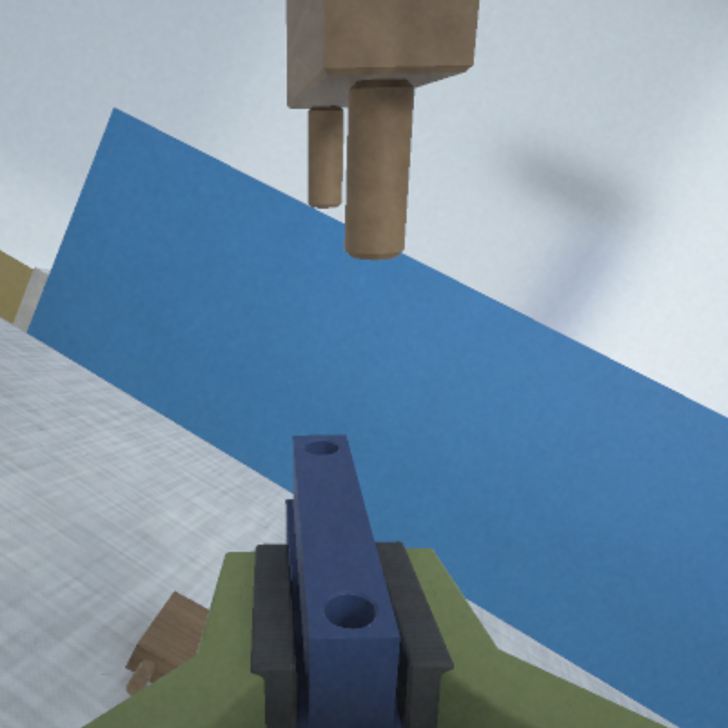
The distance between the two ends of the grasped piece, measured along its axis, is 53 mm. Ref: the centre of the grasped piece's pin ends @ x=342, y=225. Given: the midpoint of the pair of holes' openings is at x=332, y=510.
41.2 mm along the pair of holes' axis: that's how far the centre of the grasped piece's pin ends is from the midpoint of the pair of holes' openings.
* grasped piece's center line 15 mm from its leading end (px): x=346, y=80
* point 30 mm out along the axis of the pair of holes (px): x=337, y=312
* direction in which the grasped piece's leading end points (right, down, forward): [0.02, 0.91, 0.42]
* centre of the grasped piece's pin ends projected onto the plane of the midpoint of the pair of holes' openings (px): x=335, y=522
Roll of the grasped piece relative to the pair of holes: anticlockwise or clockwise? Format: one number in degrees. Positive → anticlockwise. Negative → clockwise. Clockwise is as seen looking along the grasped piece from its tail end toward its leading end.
1
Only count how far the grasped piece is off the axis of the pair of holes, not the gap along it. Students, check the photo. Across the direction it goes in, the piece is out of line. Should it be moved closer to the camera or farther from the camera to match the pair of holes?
Farther
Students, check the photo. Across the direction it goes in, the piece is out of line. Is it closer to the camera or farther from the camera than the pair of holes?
Closer
